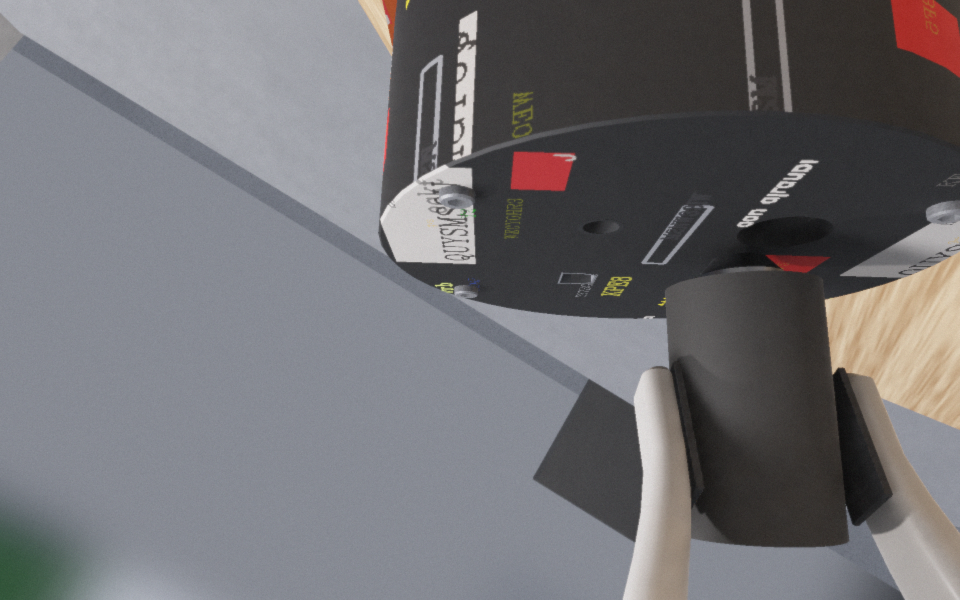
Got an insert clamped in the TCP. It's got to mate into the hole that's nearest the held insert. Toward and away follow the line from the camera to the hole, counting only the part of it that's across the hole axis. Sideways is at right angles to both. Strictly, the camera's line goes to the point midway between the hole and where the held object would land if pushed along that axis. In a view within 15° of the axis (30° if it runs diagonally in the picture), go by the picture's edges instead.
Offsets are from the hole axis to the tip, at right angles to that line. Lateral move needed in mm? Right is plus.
9 mm
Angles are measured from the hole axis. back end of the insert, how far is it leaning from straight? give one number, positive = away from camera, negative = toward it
+4°
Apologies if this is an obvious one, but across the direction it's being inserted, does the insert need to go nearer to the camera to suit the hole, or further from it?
nearer
